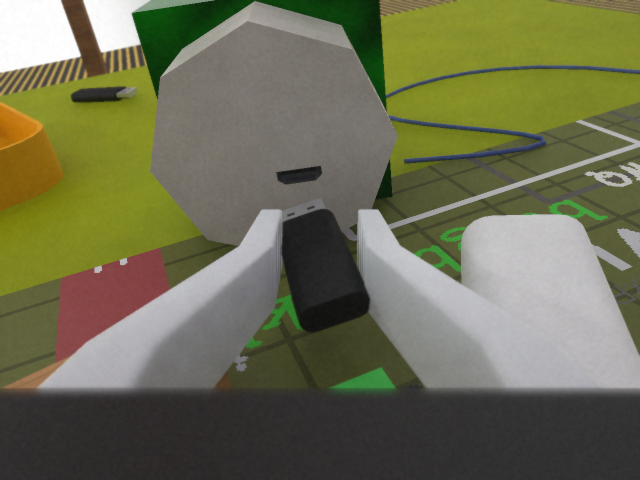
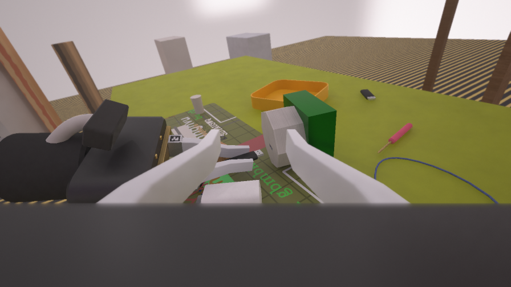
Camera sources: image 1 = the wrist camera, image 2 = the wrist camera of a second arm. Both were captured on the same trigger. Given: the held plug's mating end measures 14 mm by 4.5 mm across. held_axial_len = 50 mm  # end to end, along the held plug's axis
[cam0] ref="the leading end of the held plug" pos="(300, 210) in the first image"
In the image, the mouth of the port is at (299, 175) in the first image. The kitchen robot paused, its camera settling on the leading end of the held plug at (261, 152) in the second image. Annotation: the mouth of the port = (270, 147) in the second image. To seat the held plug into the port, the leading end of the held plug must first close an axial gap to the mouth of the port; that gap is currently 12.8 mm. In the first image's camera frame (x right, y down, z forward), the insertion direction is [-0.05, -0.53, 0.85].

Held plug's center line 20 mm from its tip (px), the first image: (312, 244)
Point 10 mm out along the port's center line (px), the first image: (300, 189)
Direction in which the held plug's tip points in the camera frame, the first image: [-0.18, -0.50, 0.84]
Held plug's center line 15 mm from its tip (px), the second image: (251, 156)
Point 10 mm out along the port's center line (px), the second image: (263, 149)
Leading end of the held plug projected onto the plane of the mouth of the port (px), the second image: (271, 150)
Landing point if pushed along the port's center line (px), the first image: (300, 191)

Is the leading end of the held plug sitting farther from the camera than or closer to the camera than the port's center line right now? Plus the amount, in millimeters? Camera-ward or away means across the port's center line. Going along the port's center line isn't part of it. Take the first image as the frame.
5.7 mm farther

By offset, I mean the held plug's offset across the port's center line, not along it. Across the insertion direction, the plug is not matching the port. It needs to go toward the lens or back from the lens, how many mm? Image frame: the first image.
Toward the lens, 5.7 mm.

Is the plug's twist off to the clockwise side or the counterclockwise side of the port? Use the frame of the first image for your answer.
counterclockwise

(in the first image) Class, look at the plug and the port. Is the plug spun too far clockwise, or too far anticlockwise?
anticlockwise

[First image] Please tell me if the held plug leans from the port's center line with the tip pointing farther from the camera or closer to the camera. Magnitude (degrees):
1° farther

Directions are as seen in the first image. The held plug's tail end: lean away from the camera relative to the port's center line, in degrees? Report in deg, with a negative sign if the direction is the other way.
-1

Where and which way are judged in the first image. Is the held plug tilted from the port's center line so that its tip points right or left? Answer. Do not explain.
Left
